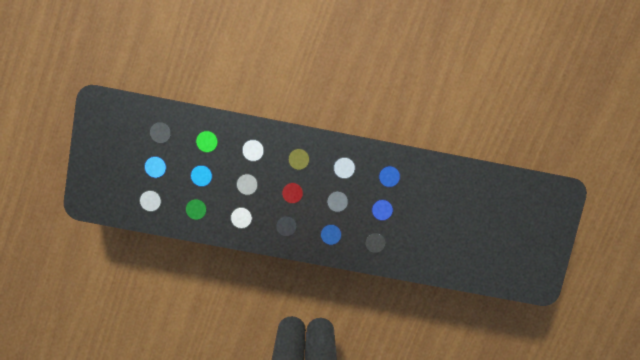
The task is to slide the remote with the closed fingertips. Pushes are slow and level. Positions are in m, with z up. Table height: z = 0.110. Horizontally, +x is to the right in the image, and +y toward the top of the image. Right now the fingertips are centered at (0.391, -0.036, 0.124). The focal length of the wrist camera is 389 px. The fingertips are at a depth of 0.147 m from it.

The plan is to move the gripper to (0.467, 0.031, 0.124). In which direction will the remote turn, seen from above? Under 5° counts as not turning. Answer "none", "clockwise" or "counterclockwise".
counterclockwise

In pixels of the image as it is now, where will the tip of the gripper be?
(516, 159)

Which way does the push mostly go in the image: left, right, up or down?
right

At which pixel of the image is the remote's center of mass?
(325, 195)

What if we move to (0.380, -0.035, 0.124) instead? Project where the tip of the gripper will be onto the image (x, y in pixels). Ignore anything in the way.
(276, 332)
